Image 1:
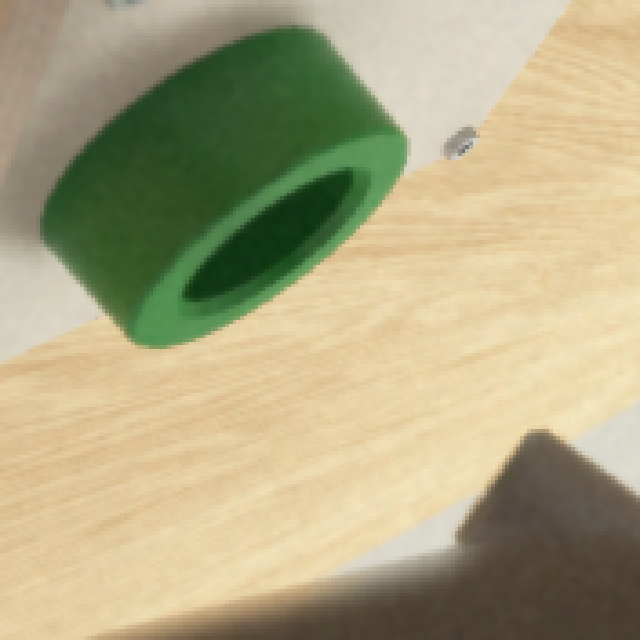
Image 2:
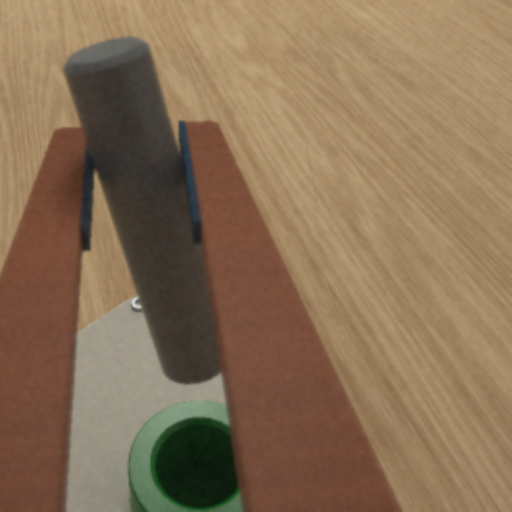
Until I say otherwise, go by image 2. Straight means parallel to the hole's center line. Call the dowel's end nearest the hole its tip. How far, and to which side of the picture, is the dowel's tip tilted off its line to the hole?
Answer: 14° to the right

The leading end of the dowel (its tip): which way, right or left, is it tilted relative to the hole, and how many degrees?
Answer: Right, 14°

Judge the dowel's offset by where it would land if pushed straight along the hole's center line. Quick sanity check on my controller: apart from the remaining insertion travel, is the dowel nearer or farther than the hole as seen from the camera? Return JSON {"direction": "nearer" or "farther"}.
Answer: {"direction": "farther"}

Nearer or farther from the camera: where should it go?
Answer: nearer

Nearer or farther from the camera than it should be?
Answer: farther

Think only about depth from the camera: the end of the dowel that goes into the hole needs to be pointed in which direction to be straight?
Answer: Away from the camera
